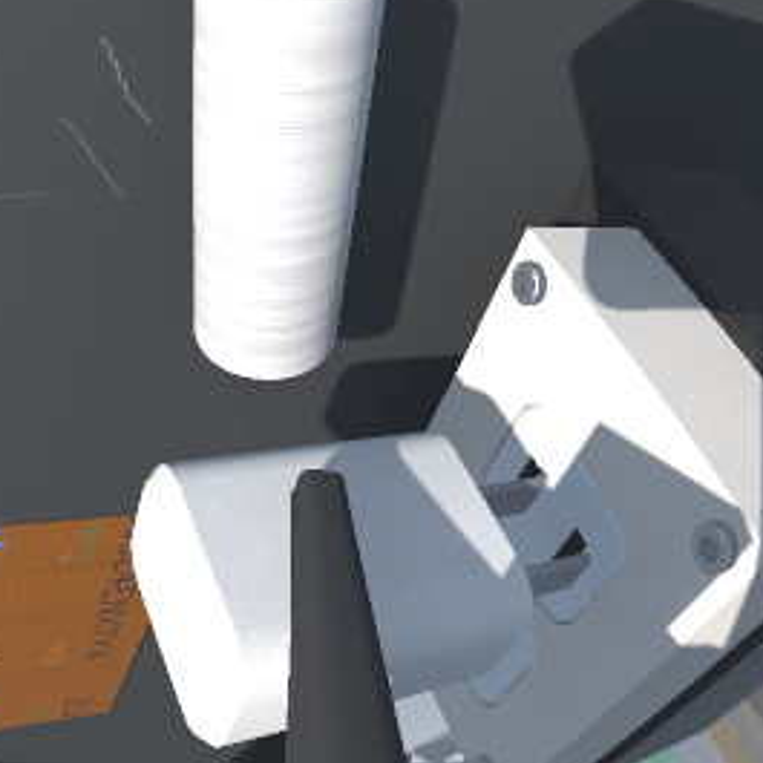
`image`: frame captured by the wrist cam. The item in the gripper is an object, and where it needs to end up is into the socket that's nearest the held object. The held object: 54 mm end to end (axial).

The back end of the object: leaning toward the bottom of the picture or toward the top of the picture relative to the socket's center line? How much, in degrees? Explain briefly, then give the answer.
Tip at (556,531)
50 mm back along its center line: (209,601)
If it were straight, that would be at (204,610)
The difference has a component of 8.1 px toward the top of the picture
At about 9.16 px/mm, that's 8.1 / 9.16 = 0.9 mm
Its back end leans asin(0.9 / 50) = 1° that way, so its tip points toward the bottom of the picture
=> 1 deg up
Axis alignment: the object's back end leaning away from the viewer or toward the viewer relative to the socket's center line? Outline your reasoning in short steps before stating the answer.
Tip at (556,531)
50 mm back along its center line: (209,601)
If it were straight, that would be at (204,610)
The difference has a component of 6.1 px toward the viewer
At about 2.67 px/mm, that's 6.1 / 2.67 = 2.3 mm
Its back end leans asin(2.3 / 50) = 3° that way, so its tip points away from the viewer
=> Toward
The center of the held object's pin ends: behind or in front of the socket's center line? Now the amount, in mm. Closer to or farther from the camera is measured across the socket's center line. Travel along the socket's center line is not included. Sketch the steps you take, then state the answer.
Tip at (556,531), socket at (546,516)
Gap along the axis ≈ 2.6 mm
Pushed straight in, it lands at (571,527)
Its miss has a component of 21.3 px toward the viewer
Scale that way ≈ 4.53 px/mm
Offset = 21.3 / 4.53 = 4.7 mm
=> 4.7 mm in front
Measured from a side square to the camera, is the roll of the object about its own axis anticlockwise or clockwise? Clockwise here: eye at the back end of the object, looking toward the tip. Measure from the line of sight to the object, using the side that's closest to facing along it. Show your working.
Across its tip, its midline runs from (531,490) to (582,574)
Square to the camera, that would run from (546,479) to (567,583)
So it's rolled about 28° anticlockwise
=> Anticlockwise
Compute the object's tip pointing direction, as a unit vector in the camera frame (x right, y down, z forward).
[0.90, -0.12, 0.43]
